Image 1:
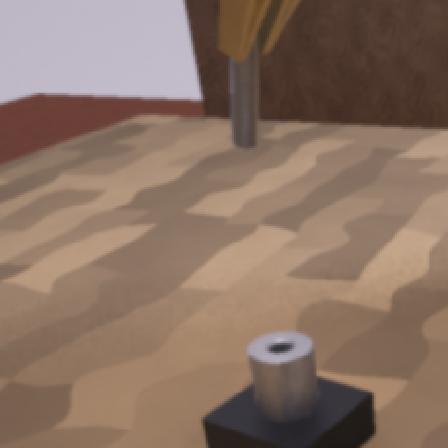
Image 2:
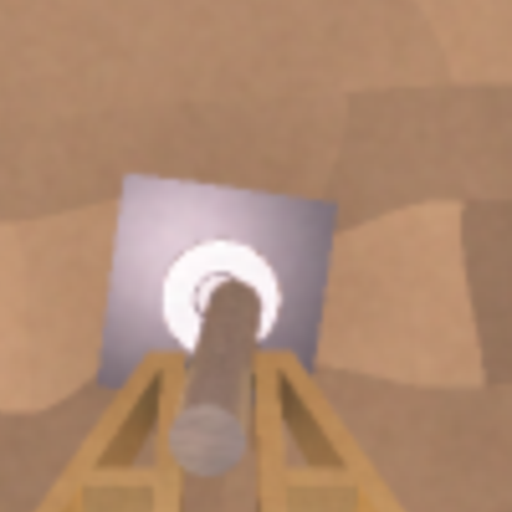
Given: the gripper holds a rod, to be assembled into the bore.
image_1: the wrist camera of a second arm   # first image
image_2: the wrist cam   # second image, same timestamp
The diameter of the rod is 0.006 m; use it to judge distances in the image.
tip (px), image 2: (235, 305)
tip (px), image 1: (244, 142)
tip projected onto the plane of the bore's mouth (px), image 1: (275, 345)
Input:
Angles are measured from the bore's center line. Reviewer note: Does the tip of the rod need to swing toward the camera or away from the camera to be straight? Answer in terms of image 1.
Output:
The tip needs to swing 12° toward the camera.
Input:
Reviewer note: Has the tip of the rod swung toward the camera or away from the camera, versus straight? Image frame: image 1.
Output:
The tip has swung 12° away from the camera.
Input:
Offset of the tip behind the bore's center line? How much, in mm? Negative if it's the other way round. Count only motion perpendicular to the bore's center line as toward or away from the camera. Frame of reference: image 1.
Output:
0.8
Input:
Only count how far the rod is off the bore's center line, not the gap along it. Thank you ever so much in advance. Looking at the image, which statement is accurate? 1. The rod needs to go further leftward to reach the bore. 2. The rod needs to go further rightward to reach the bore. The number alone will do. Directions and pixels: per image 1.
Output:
2
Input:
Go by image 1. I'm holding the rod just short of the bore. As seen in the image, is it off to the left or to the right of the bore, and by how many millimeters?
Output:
To the left, 1.2 mm
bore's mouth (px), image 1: (280, 345)
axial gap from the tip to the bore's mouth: 52.2 mm
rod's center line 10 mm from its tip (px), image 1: (244, 98)
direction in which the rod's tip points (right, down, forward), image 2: [0.08, -0.32, 0.94]
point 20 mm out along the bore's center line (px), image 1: (269, 275)
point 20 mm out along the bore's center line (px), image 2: (225, 305)
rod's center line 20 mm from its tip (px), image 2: (222, 366)
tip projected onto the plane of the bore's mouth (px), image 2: (220, 289)
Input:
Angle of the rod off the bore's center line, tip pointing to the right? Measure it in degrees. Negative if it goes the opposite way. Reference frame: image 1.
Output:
-8
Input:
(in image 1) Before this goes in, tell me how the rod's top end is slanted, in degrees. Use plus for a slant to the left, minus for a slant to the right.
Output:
-8°
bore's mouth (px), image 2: (220, 299)
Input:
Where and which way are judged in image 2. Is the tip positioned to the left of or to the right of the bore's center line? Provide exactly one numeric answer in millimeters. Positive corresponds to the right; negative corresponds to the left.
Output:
0.0
